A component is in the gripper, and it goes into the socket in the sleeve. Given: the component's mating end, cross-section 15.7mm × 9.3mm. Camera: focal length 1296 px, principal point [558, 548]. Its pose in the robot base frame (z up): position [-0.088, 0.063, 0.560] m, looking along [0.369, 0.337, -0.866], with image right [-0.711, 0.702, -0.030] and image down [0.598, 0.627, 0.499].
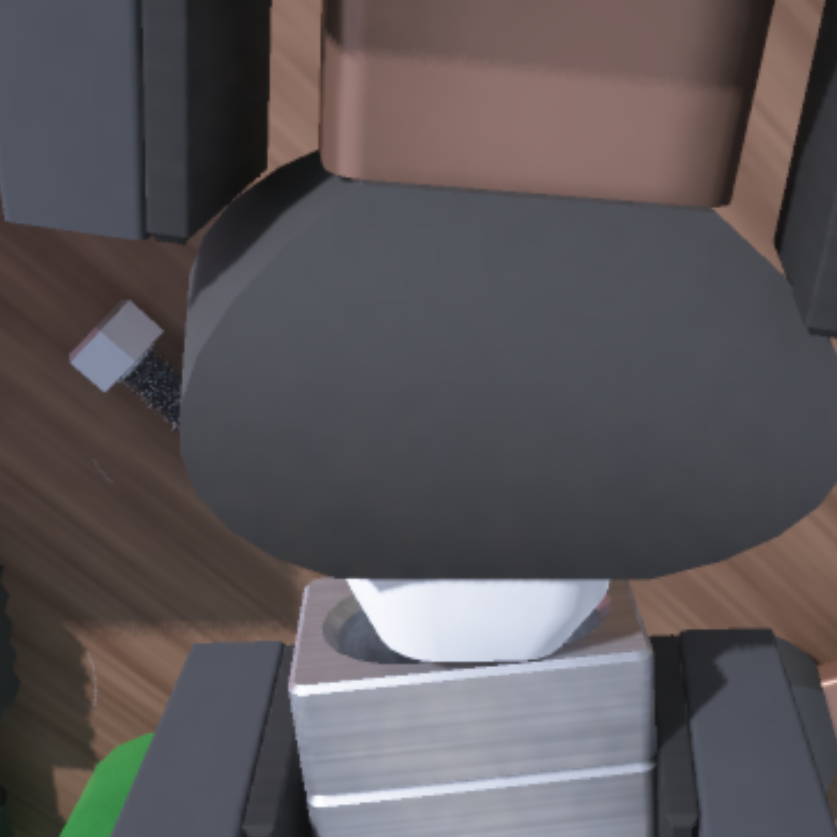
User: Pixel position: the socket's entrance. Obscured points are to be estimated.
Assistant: [467, 612]
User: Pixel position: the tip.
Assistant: [471, 629]
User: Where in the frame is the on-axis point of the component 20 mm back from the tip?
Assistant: [509, 313]
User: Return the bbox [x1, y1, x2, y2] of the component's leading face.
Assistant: [377, 599, 563, 661]
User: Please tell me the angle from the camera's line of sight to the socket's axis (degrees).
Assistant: 63°
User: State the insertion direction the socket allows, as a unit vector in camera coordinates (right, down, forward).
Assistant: [0.06, 0.91, 0.41]
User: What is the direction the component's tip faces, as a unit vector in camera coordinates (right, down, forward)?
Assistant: [-0.13, 0.87, 0.48]
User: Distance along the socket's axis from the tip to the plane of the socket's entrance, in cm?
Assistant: 0.12 cm
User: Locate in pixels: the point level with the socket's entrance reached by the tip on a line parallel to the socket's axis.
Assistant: [473, 646]
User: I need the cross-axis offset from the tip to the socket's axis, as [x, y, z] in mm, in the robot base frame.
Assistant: [0.9, -0.2, -4.6]
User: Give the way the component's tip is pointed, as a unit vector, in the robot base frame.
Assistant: [0.79, 0.61, 0.02]
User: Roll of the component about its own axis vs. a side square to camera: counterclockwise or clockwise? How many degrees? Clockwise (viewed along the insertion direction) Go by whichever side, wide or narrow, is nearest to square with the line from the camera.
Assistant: Counterclockwise, 13°
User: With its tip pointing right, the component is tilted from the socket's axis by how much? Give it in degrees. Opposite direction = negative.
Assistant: -10
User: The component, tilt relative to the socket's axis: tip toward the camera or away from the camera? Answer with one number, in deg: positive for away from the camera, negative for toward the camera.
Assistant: 6
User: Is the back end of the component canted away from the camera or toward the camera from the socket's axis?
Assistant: Toward
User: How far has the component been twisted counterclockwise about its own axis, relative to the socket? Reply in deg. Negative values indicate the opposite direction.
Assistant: 7
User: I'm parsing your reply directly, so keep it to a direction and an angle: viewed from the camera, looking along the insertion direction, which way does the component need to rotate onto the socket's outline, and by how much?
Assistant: clockwise 7°
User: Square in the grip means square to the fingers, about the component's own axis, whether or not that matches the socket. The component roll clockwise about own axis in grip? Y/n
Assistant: No
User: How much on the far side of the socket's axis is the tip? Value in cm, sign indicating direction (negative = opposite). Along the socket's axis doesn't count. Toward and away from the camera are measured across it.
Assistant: -0.47
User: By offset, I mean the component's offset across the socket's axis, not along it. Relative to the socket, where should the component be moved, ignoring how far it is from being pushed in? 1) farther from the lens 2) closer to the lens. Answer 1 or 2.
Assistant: 1
